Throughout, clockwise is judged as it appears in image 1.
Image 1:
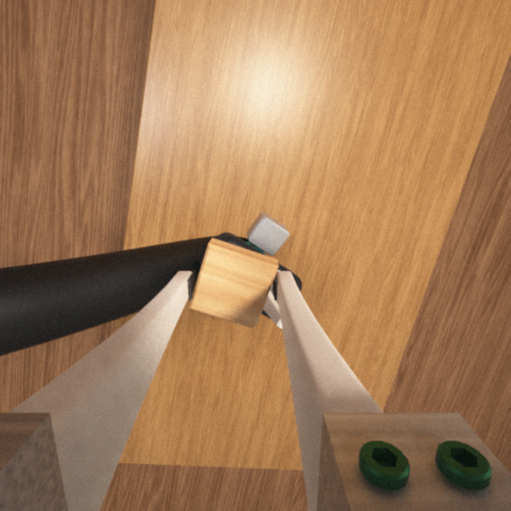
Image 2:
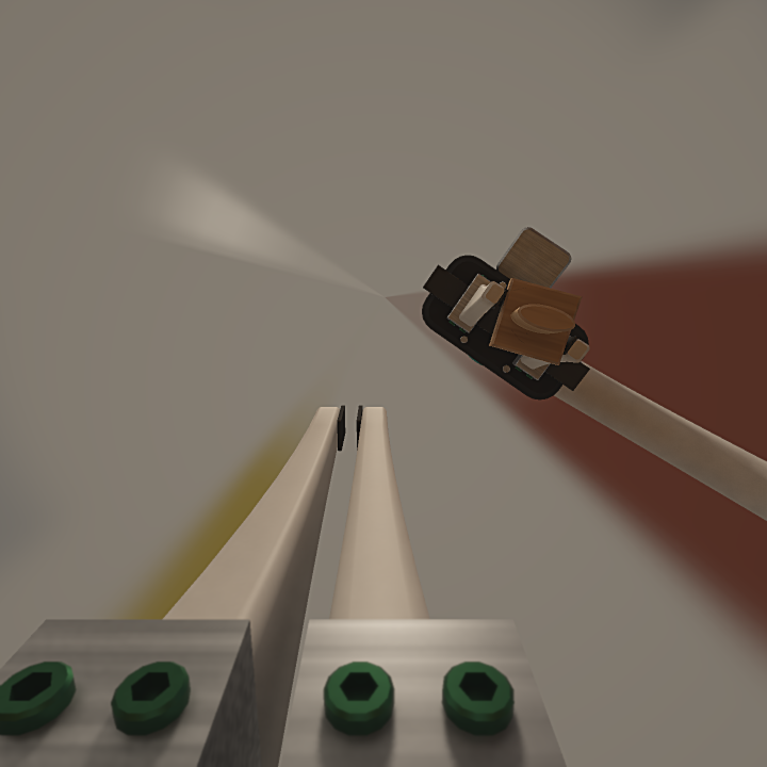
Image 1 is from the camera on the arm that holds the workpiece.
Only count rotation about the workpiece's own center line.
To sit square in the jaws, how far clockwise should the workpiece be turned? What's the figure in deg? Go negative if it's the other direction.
-18
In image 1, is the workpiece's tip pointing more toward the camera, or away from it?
Away
